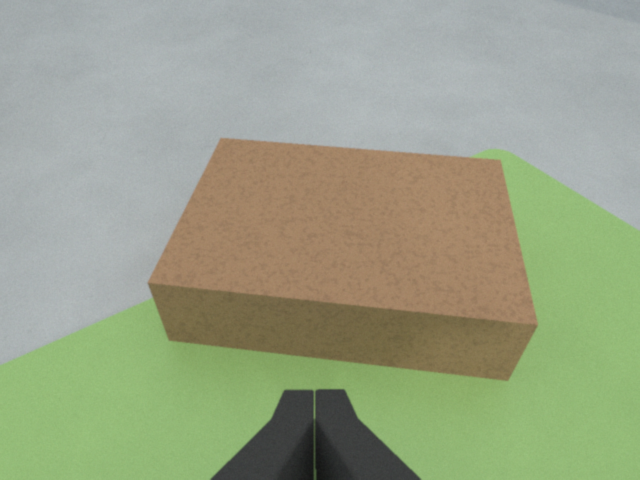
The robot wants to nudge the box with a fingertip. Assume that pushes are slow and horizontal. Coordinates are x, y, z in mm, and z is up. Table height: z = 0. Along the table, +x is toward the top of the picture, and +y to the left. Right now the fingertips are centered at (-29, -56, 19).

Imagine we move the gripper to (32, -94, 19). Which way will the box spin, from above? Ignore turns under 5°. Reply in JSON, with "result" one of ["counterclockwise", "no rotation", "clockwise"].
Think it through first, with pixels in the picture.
The push goes from (314, 423) to (417, 263).
In the picture, it goes mostly up.
The center of mass is at (346, 243). Projected to the push's height, it's at (346, 238).
The push's line passes right of the center of mass.
Pushing up, right of the center of mass, turns it counterclockwise.
Answer: {"result": "counterclockwise"}

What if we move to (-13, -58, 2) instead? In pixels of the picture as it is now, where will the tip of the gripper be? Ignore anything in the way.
(320, 399)
